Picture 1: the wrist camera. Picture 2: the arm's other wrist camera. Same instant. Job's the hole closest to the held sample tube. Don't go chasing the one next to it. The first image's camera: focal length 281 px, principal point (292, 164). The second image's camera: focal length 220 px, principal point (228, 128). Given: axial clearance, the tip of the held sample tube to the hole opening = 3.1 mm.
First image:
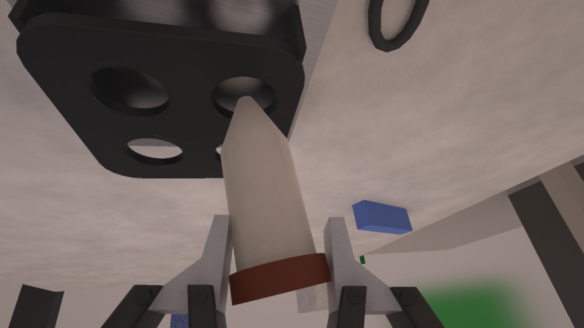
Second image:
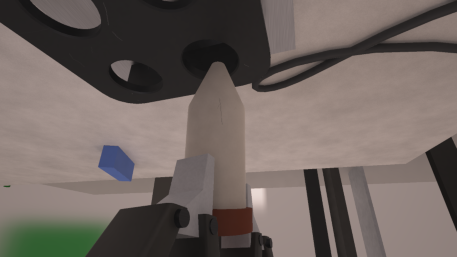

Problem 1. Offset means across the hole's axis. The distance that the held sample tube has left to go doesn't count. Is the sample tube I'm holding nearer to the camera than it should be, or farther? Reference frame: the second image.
It's nearer than it should be.
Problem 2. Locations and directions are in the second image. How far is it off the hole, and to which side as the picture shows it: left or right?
4.2 mm to the right
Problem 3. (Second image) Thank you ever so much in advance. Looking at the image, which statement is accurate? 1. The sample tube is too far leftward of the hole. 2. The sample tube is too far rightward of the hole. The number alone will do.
2
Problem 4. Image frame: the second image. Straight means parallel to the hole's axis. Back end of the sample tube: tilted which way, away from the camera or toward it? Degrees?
Away from the camera, 8.2°
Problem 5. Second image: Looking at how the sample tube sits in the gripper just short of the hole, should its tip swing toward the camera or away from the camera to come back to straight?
Its tip should swing 8.2° away from the camera.
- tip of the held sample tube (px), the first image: (245, 101)
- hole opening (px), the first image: (244, 102)
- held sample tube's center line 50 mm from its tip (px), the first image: (267, 213)
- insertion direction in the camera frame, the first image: [-0.10, -0.87, 0.48]
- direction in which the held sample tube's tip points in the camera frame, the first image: [-0.22, -0.89, 0.40]
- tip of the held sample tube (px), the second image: (218, 65)
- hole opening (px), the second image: (210, 62)
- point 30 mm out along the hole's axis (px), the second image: (207, 113)
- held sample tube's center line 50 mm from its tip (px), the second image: (215, 164)
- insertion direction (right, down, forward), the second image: [0.01, -0.90, 0.43]
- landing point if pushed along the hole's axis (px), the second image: (218, 60)
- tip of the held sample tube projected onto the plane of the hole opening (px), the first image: (245, 95)
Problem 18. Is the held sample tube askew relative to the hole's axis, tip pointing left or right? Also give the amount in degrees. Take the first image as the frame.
left, 7.4°
